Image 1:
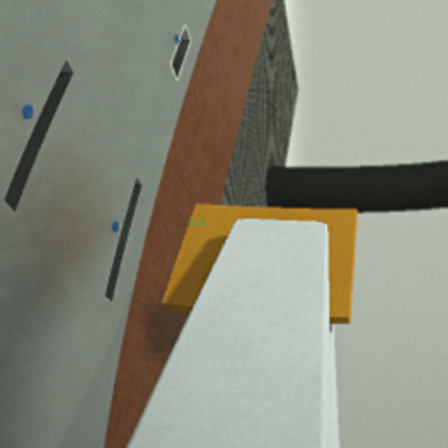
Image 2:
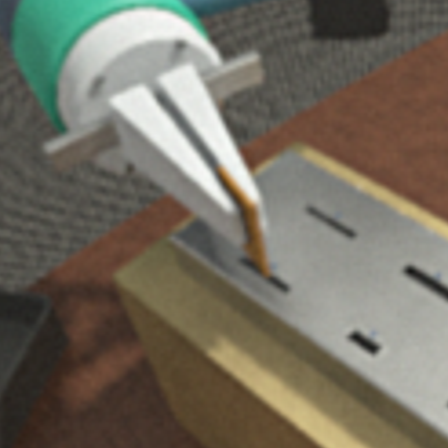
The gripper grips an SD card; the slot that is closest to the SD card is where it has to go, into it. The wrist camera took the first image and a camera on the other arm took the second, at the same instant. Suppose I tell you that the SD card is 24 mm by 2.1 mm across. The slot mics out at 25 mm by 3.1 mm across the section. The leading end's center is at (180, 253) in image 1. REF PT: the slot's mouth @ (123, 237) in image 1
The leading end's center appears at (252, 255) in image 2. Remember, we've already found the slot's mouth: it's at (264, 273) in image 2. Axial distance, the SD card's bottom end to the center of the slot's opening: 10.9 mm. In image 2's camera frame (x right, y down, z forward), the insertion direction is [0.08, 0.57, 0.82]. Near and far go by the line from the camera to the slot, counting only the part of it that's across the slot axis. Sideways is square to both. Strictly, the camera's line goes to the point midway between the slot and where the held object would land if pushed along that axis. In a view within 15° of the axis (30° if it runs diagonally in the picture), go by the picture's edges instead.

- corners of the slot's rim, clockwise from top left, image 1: (136, 177), (142, 185), (111, 301), (104, 295)
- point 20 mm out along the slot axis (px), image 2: (255, 233)
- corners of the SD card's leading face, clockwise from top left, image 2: (233, 237), (239, 234), (271, 275), (265, 277)
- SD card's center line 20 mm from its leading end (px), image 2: (242, 213)
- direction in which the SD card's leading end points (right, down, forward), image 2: [0.07, 0.58, 0.81]
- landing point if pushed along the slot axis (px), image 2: (257, 277)
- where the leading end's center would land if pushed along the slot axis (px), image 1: (128, 247)
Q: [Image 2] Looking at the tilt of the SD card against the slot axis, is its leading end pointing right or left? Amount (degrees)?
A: 1 degree left
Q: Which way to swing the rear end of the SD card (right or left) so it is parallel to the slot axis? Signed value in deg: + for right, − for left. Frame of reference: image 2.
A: -1
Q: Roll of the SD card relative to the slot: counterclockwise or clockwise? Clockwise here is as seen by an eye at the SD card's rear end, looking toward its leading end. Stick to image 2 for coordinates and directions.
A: clockwise
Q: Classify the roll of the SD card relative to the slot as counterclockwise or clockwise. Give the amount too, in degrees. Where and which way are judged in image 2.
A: 15 degrees clockwise
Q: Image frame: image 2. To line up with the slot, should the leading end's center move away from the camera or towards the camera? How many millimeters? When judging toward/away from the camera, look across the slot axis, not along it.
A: 0.7 mm away
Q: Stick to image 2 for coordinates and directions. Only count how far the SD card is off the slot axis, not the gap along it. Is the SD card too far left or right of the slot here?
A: left
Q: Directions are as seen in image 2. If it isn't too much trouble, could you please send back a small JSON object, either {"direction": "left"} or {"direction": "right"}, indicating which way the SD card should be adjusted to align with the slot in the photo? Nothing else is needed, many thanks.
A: {"direction": "right"}
